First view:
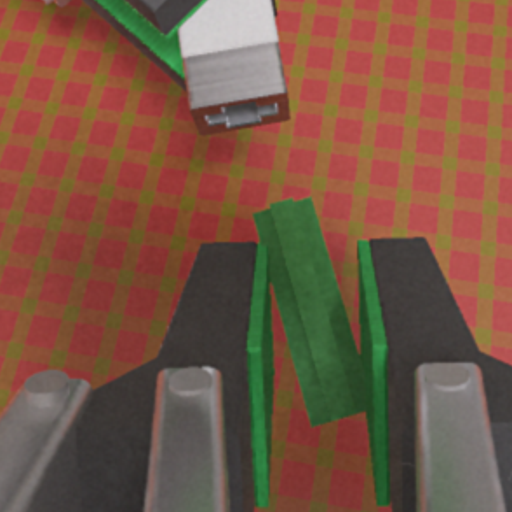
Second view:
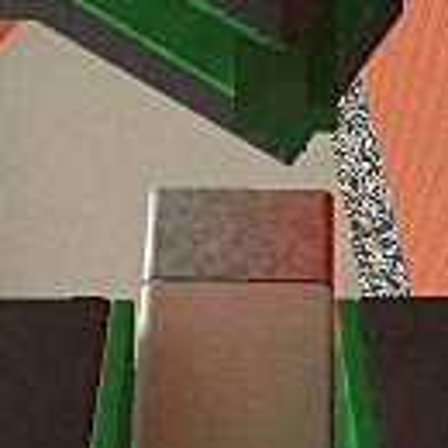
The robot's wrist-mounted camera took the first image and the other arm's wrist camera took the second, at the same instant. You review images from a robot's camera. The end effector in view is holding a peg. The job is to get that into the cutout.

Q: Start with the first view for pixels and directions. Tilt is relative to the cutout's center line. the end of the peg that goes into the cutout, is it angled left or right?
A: left
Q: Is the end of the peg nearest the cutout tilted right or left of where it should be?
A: left
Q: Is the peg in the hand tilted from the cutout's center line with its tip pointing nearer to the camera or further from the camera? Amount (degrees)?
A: Further, 1°
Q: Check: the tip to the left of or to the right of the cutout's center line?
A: Right
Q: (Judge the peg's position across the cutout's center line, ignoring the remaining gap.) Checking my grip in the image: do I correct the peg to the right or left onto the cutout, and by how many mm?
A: Left, 3.6 mm
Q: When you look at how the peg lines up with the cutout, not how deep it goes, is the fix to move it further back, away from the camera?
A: No
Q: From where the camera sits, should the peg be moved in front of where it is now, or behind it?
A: in front
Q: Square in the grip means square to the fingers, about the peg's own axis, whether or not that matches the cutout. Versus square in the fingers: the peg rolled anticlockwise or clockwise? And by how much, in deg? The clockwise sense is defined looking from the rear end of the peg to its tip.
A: 0°
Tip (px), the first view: (282, 207)
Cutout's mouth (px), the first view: (242, 115)
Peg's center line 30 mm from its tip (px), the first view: (342, 416)
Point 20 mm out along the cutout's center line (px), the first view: (263, 247)
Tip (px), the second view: (286, 118)
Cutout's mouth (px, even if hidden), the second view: (243, 237)
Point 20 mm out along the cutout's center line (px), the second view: (251, 40)
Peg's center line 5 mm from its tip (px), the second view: (286, 76)
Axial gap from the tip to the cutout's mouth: 14.1 mm
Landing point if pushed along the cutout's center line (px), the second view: (283, 260)
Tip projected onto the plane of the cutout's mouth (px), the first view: (266, 116)
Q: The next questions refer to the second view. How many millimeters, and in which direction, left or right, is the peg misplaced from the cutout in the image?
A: 3.2 mm, right
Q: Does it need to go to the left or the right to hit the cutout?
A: left
